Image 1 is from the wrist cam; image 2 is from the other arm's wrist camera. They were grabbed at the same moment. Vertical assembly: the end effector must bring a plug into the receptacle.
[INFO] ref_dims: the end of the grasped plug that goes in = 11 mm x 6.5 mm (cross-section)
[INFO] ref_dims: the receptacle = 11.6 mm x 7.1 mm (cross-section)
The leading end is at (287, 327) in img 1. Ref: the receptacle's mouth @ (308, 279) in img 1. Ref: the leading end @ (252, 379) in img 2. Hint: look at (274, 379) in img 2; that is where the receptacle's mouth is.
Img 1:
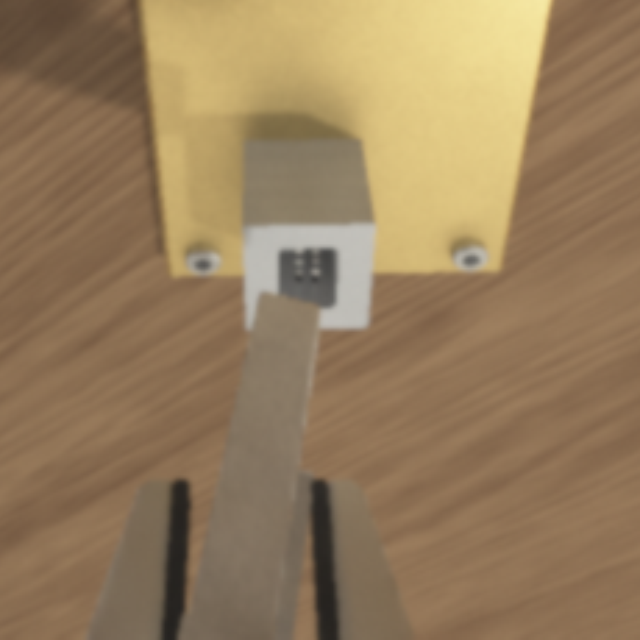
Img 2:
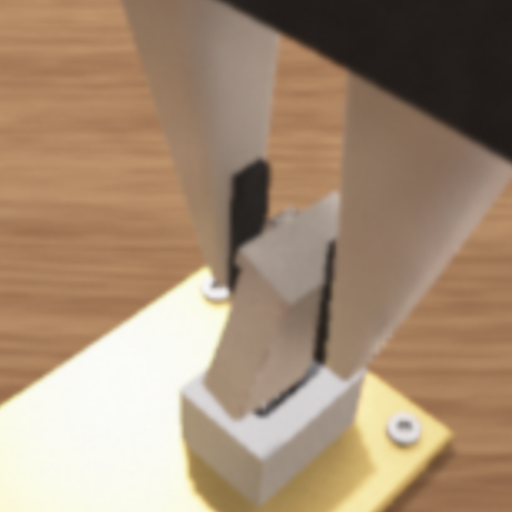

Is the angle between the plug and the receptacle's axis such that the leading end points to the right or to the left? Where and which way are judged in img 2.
left
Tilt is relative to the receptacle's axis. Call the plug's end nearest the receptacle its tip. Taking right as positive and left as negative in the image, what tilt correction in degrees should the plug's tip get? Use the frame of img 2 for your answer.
10°
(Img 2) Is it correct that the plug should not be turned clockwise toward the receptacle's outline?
Yes
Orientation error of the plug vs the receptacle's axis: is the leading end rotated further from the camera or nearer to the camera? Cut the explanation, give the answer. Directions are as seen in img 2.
further
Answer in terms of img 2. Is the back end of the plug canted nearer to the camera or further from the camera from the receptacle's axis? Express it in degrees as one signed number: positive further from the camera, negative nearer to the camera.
-8
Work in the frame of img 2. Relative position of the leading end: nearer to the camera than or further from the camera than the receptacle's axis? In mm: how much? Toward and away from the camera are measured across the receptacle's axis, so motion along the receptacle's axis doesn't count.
nearer, 7.6 mm
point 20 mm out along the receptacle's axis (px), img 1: (322, 484)
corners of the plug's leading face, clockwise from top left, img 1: (259, 288), (323, 304), (313, 365), (254, 348)
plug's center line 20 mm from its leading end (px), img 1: (241, 577)
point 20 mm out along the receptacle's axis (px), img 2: (284, 272)
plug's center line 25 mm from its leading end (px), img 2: (308, 256)
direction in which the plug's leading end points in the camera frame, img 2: [-0.13, 0.67, 0.73]
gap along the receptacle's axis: 9.8 mm
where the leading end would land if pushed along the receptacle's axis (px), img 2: (249, 426)
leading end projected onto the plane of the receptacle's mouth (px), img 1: (283, 239)
